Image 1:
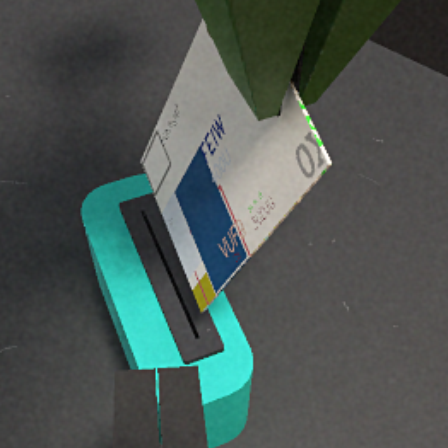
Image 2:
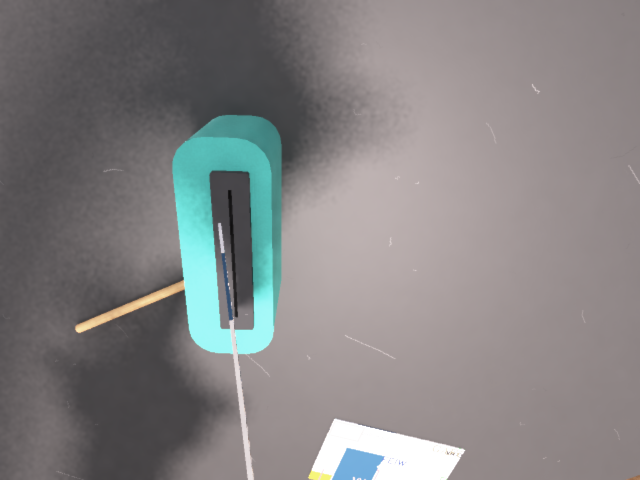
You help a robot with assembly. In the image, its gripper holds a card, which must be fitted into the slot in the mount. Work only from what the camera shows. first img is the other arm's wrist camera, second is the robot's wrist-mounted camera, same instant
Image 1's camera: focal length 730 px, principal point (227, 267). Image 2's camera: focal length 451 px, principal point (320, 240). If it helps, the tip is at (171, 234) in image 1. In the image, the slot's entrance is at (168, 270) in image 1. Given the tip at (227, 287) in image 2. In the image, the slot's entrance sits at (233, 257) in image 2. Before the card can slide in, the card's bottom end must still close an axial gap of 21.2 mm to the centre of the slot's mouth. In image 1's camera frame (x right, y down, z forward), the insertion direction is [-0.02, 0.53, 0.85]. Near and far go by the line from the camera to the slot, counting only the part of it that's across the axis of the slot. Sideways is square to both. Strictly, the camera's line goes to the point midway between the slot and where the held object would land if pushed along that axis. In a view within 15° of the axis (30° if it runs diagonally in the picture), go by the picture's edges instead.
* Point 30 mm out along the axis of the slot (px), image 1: (163, 218)
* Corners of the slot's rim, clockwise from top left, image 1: (141, 213), (144, 211), (198, 335), (194, 336)
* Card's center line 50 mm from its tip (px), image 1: (223, 147)
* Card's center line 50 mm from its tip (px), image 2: (244, 420)
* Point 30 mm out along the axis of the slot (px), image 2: (216, 300)
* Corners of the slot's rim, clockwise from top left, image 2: (227, 192), (231, 192), (237, 315), (234, 315)
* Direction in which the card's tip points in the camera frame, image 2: [-0.24, -0.60, 0.76]
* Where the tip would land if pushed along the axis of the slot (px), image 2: (238, 258)
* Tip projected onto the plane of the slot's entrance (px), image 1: (174, 270)
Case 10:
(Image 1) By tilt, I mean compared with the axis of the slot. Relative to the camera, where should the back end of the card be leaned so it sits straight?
Away from the camera
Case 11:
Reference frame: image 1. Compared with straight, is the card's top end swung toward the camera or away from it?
The top end is swung toward the camera.
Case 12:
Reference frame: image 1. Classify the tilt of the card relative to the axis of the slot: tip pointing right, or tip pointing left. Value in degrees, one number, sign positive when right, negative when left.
-17
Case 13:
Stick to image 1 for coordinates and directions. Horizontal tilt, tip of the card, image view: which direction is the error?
Left
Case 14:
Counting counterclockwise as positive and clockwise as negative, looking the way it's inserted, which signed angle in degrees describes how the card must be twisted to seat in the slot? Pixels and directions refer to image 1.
-2°
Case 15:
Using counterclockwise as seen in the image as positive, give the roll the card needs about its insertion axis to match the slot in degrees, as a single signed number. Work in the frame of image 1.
-2
